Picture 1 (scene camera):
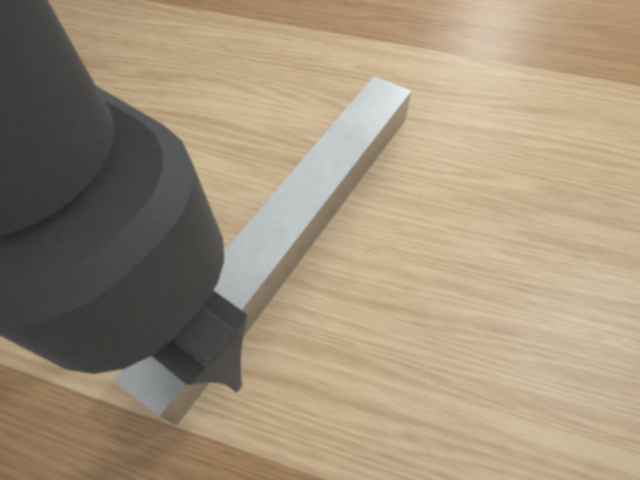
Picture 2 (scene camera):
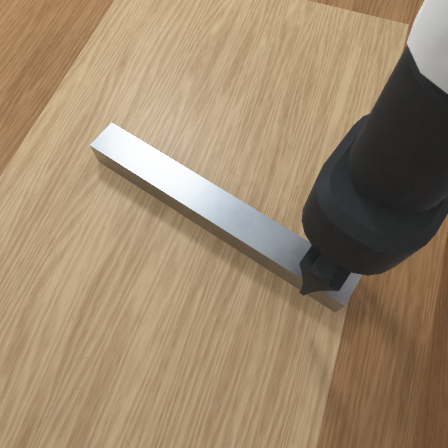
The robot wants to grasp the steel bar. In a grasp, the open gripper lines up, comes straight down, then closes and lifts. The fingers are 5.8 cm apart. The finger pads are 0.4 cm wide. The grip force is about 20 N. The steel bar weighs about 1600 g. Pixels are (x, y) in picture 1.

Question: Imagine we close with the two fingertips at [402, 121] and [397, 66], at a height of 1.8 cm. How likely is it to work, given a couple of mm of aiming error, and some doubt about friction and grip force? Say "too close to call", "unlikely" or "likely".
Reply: unlikely
